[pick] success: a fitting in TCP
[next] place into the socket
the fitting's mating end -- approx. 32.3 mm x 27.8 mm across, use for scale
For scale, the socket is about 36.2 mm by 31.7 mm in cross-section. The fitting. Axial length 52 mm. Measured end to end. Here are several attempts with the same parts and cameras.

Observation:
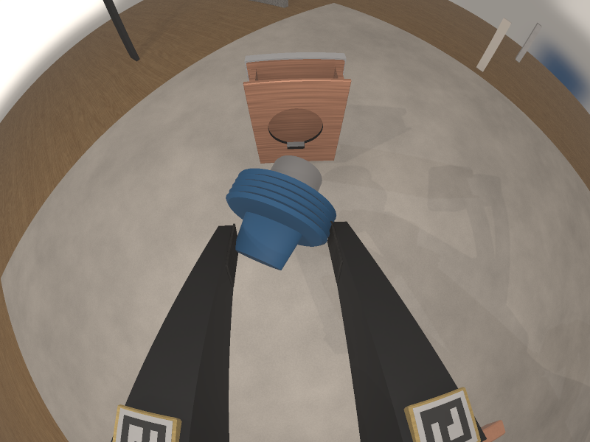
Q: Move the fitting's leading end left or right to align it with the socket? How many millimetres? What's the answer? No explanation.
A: 0 mm
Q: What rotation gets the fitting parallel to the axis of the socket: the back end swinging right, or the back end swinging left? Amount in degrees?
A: Right, 25 degrees
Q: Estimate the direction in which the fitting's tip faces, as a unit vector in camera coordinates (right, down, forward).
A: [0.37, -0.86, 0.34]
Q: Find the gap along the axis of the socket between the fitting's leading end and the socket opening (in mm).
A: 26 mm

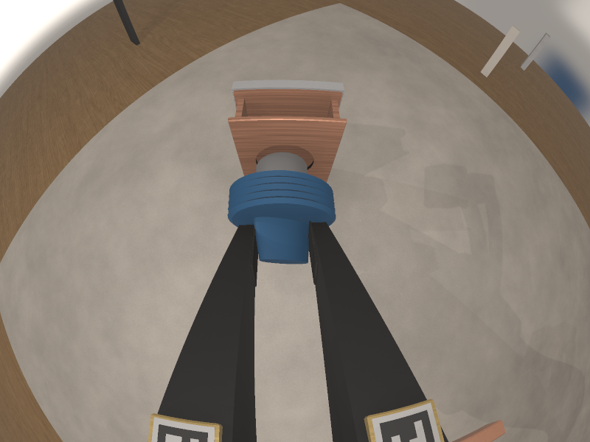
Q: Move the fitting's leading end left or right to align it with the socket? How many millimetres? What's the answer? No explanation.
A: Right, 2 mm
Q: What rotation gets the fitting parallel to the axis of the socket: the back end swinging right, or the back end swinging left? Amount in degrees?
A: Left, 2 degrees
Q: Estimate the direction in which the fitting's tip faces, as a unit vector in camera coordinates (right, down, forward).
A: [-0.06, -0.94, 0.35]
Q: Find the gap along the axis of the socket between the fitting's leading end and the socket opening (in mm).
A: 2 mm

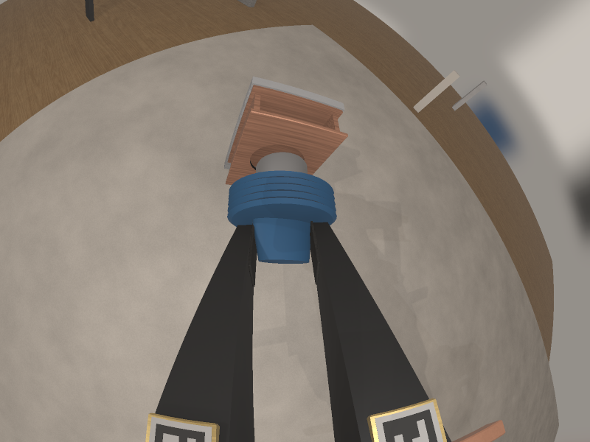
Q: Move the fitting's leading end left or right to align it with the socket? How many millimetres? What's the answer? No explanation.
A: Left, 3 mm
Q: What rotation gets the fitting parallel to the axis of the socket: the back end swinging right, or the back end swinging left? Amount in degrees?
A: 0 degrees
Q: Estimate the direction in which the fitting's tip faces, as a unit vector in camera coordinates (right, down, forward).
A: [-0.06, -0.94, 0.35]
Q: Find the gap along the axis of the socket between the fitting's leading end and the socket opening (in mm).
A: 8 mm

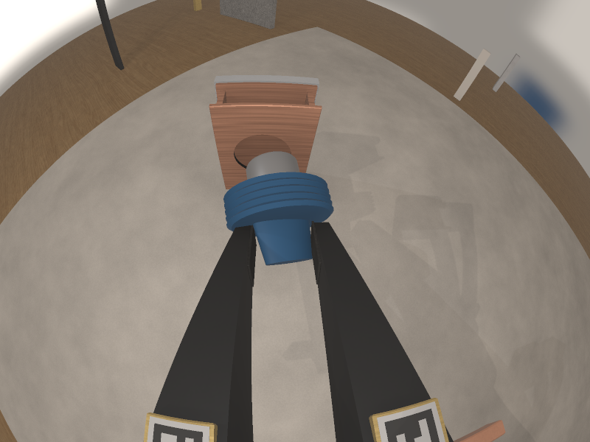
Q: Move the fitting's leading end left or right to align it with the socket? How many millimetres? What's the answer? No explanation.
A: Left, 5 mm
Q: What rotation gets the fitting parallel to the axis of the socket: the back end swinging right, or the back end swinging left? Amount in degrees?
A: Left, 9 degrees
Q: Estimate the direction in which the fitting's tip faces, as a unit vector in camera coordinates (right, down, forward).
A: [-0.21, -0.94, 0.27]
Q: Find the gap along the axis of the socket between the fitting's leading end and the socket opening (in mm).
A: 8 mm

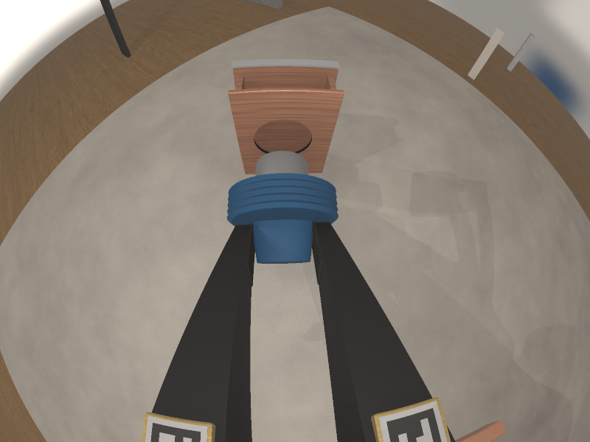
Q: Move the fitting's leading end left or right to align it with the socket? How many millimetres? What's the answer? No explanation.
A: Right, 1 mm
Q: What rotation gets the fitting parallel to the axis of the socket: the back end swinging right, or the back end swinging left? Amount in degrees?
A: Right, 1 degree
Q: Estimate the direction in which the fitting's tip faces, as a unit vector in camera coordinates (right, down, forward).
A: [-0.04, -0.96, 0.28]
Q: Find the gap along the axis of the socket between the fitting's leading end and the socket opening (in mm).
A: 13 mm

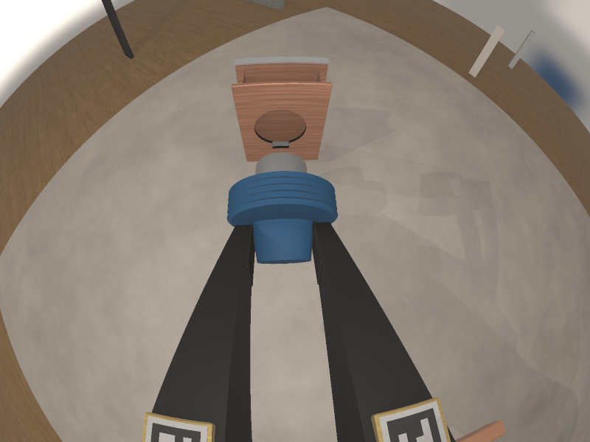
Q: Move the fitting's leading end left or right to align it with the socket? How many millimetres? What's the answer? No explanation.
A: 0 mm
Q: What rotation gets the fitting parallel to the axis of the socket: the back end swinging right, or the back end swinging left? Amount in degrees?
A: 0 degrees
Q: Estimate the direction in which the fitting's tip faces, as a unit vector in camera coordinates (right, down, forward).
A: [-0.06, -0.94, 0.35]
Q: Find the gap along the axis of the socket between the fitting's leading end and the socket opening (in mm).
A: 29 mm

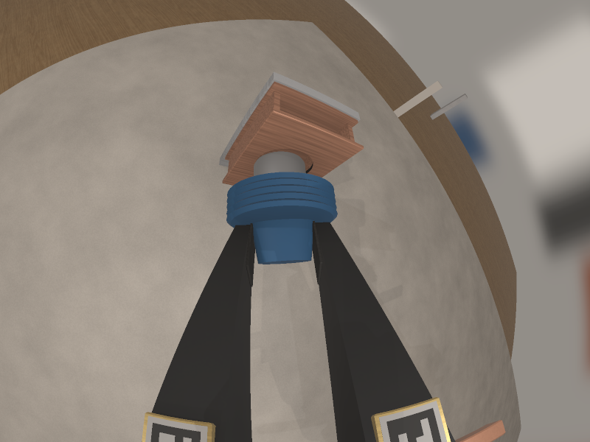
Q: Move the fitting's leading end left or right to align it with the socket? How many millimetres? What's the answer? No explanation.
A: Right, 3 mm
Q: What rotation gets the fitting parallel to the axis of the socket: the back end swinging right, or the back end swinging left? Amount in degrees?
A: Left, 2 degrees
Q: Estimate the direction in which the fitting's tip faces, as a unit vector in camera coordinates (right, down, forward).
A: [-0.08, -0.95, 0.31]
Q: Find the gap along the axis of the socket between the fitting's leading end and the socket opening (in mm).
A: 1 mm

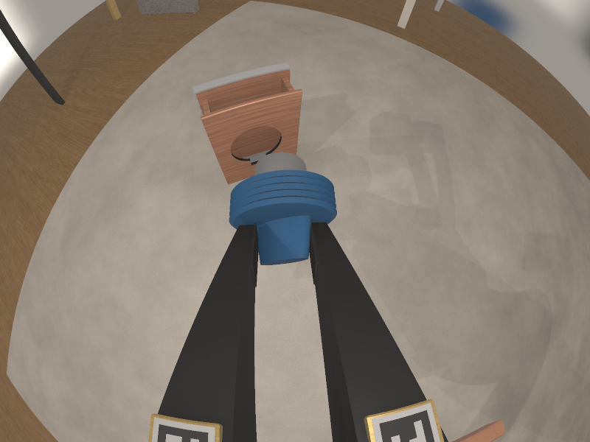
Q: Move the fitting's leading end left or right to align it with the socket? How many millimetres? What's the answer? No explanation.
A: Left, 8 mm
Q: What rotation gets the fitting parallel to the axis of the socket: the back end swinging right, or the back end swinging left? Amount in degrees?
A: Right, 18 degrees
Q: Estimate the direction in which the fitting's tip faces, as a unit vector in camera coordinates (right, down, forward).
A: [-0.06, -0.94, 0.35]
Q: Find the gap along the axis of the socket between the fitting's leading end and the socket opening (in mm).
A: 21 mm
